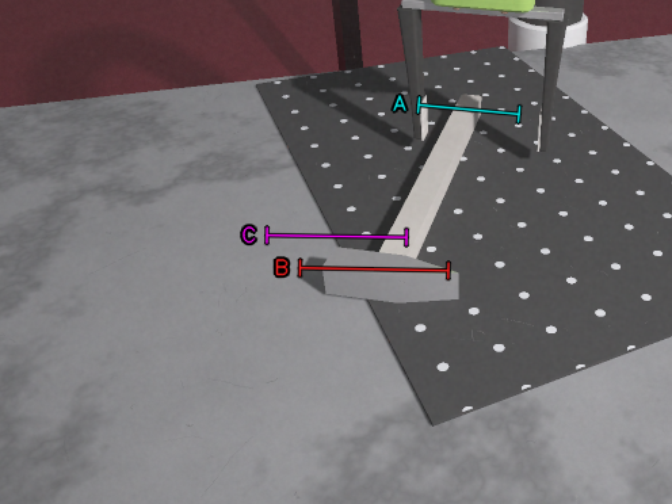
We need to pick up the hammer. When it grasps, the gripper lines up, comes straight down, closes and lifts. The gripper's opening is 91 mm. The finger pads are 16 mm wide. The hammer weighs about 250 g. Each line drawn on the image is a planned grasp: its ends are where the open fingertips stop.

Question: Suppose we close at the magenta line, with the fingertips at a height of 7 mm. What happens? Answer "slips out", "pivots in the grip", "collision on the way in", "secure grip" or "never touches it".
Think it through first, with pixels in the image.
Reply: Open fingertips: (266, 235) and (406, 237)
Way in: a finger hits the hammer at (406, 234).
Answer: collision on the way in
